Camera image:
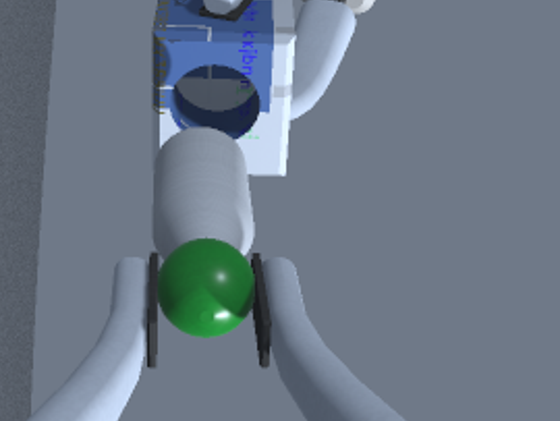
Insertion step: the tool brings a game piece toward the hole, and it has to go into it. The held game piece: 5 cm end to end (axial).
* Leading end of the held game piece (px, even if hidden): [200, 167]
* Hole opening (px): [214, 105]
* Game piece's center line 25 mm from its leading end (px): [203, 233]
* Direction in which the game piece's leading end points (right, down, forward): [-0.05, -0.44, 0.90]
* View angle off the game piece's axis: 27°
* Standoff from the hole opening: 16.7 mm
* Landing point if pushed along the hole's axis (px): [203, 124]
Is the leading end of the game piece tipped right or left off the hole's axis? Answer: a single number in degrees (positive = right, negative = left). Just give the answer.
-3
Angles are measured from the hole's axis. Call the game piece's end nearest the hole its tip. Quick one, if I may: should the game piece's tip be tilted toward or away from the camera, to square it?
Toward
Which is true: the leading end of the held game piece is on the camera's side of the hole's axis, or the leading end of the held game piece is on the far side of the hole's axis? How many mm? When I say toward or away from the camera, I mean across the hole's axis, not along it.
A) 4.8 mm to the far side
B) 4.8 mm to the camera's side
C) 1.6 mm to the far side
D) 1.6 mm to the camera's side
A
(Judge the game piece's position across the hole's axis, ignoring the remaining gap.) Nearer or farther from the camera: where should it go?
nearer
